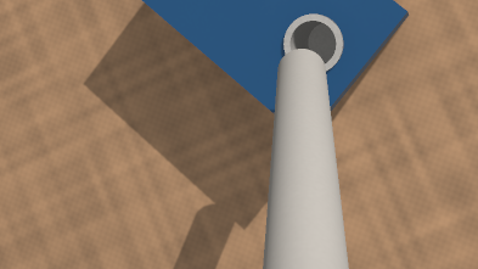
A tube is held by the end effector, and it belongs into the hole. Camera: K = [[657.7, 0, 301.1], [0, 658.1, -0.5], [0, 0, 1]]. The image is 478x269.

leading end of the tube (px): [301, 71]
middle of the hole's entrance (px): [313, 43]
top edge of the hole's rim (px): [312, 20]
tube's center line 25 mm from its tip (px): [302, 120]
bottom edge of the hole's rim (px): [313, 67]
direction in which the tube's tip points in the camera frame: [-0.01, -0.26, 0.96]
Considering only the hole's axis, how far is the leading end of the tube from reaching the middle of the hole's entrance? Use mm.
Can't tell exactly from nearly end-on: probably 1 to 18 mm. A side view would settle it.
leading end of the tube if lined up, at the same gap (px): [304, 44]
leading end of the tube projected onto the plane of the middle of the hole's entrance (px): [310, 68]
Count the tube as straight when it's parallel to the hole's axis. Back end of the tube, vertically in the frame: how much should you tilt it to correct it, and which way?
18°, up
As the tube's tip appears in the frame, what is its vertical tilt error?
Tip tilted up
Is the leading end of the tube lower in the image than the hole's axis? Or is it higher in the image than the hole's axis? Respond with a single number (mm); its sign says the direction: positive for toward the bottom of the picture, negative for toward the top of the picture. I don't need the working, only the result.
6.0
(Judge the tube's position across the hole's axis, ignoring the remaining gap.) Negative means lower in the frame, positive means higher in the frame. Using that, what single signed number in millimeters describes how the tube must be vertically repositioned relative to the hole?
+6.0 mm
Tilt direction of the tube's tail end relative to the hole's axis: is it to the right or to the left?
right
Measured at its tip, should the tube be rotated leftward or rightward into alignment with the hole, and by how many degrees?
Rightward, 10°
